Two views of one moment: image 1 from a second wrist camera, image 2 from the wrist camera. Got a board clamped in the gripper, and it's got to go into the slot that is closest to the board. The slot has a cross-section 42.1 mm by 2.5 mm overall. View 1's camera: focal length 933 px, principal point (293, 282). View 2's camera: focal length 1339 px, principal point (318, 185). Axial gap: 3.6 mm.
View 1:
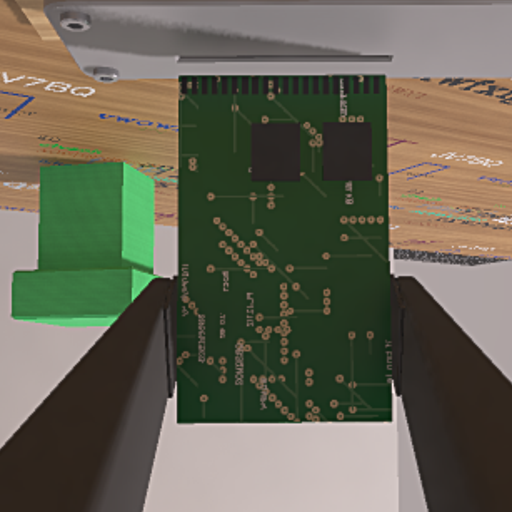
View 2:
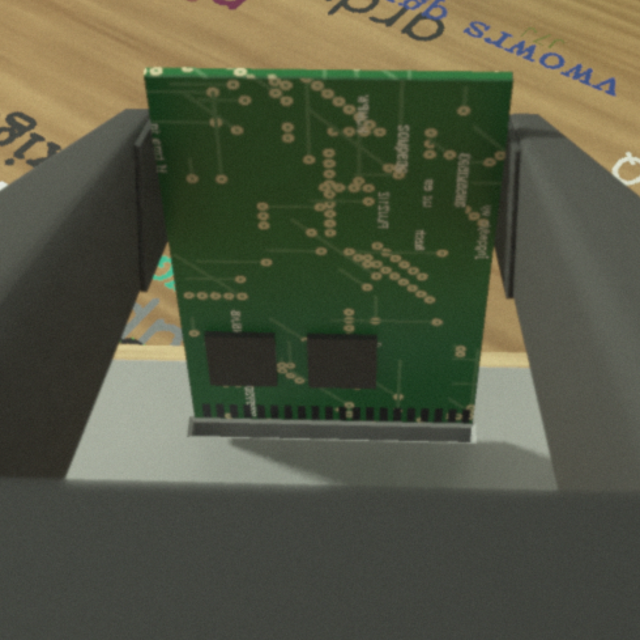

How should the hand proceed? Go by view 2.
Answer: It's lined up and straight, so guide it straight in.
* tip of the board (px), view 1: (282, 76)
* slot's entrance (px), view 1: (283, 58)
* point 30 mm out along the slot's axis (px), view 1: (284, 207)
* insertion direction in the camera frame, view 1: [-0.01, -0.99, 0.11]
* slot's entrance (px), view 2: (331, 429)
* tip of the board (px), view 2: (333, 417)
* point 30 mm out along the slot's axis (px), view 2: (329, 305)
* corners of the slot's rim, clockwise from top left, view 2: (193, 419), (471, 425), (472, 440), (191, 433)
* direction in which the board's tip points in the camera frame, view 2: [0.02, 0.69, 0.73]
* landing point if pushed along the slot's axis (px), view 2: (333, 430)
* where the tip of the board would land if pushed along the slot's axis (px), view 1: (282, 58)

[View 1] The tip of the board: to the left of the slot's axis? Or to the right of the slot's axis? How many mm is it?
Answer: 0.3 mm left
